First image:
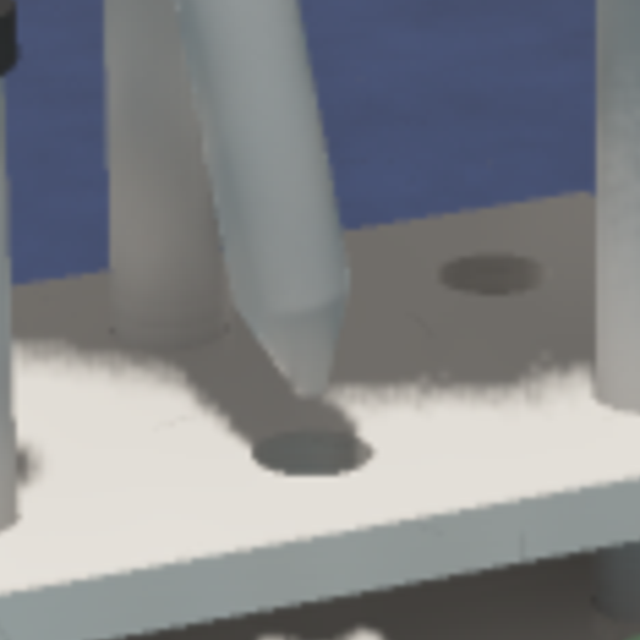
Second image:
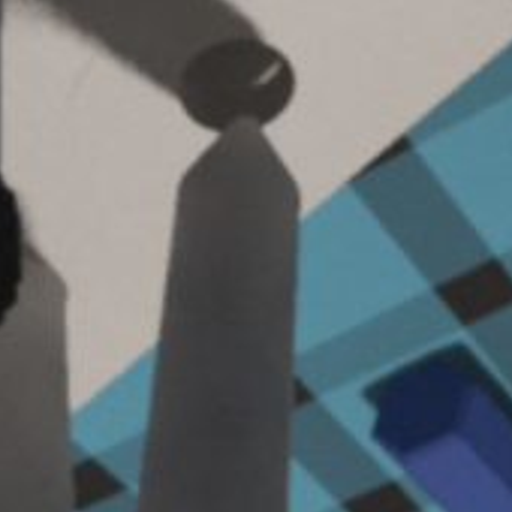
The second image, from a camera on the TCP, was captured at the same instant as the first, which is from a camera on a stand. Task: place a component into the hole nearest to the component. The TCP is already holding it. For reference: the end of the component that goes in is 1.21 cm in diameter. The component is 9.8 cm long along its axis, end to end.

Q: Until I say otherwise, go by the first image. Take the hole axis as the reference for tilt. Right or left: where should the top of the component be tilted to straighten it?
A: right
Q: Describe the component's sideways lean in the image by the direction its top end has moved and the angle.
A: Left, 10°
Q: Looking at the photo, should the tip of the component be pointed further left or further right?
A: It should be pointed further left.
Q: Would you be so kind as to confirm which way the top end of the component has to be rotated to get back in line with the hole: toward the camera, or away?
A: Toward
